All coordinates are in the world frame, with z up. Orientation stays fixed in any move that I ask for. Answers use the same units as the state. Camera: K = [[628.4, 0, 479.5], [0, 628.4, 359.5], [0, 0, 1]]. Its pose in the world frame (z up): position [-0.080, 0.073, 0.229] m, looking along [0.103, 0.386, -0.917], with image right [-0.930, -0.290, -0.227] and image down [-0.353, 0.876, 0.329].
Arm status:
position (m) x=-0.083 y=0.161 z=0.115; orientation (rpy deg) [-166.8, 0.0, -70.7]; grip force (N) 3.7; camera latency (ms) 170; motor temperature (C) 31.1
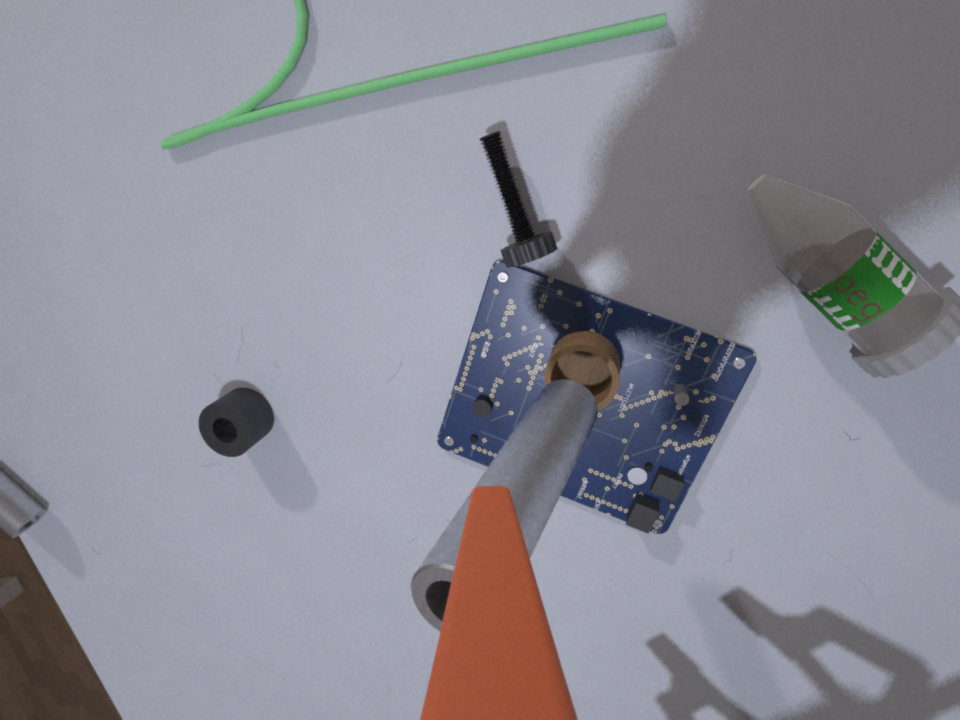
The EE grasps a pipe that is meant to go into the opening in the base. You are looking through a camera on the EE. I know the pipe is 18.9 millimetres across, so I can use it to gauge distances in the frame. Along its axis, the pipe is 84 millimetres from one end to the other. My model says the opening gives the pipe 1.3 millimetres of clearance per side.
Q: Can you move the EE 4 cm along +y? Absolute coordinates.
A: x=-0.083 y=0.201 z=0.115
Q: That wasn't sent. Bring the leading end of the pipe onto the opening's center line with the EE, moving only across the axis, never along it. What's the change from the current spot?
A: x=-0.003 y=0.002 z=0.000
